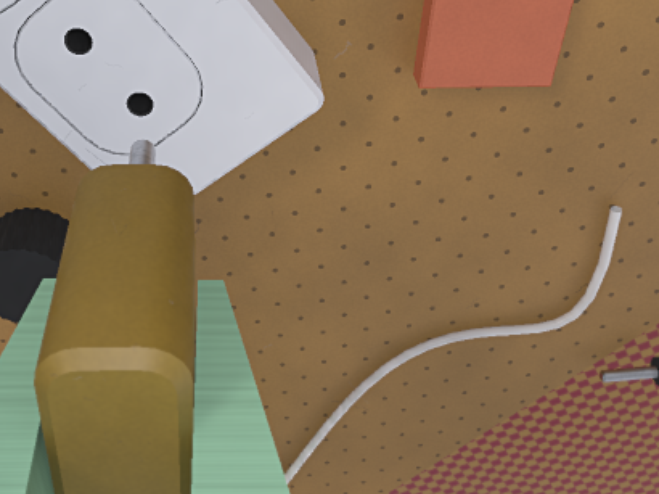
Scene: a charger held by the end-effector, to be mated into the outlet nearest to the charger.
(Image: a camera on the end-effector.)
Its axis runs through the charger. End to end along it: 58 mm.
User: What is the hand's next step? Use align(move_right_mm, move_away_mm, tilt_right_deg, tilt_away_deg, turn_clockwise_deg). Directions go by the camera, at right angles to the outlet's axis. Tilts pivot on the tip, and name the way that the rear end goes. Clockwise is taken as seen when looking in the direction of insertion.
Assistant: align(-11.3, -2.5, -1, 1, -40)

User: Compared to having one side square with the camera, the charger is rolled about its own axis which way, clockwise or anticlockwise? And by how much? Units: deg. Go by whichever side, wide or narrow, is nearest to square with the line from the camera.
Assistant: Anticlockwise, 7°

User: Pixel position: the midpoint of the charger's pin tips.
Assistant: (145, 195)

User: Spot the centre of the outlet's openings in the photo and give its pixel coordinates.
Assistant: (110, 73)

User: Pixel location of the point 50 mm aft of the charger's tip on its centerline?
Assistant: (124, 408)

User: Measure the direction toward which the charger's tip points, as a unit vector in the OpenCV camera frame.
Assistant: [-0.03, -0.60, 0.80]

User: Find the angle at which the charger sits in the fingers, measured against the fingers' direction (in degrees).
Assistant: 9°

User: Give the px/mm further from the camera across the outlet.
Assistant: 4.2

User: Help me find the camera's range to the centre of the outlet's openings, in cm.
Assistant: 17.3 cm

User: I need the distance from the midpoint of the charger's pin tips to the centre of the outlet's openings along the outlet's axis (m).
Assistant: 0.0388 m

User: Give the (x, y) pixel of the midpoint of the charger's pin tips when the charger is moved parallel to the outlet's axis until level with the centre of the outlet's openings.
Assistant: (159, 95)

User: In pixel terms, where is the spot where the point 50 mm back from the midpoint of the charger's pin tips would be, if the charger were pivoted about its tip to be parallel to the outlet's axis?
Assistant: (116, 413)
